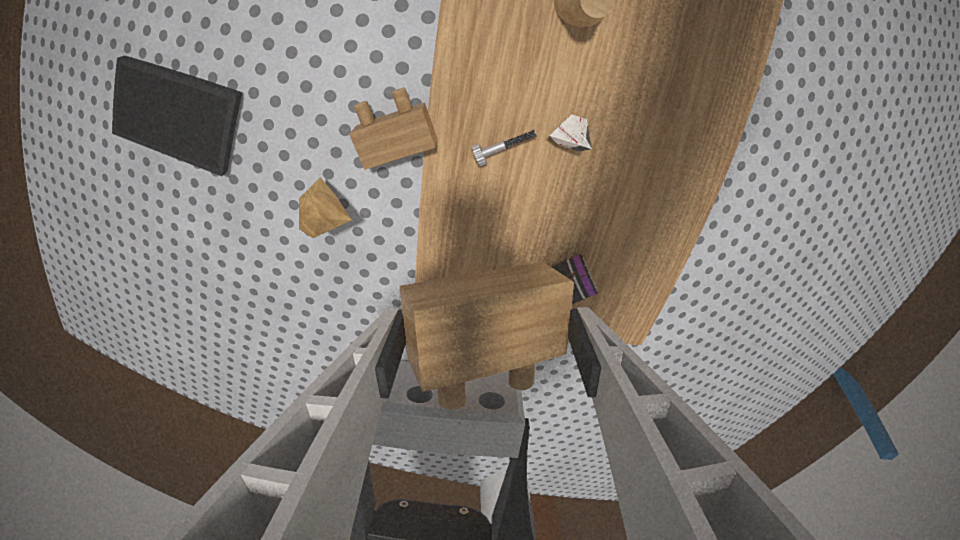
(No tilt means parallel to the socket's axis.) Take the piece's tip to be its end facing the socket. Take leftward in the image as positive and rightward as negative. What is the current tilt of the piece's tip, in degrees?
-6°

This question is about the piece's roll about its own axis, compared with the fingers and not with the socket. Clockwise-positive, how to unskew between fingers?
+23°

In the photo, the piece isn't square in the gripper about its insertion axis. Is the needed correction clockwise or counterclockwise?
Clockwise

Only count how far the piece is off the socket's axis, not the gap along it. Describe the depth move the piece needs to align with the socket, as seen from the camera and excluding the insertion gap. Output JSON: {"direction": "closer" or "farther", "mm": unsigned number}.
{"direction": "farther", "mm": 1.8}

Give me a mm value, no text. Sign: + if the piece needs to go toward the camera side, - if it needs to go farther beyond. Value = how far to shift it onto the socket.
-1.8

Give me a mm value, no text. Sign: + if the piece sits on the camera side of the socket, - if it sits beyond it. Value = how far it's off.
1.8

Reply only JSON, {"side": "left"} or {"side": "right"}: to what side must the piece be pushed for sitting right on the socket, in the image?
{"side": "left"}

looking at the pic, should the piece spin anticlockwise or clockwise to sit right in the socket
clockwise

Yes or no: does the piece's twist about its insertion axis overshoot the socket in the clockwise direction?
No
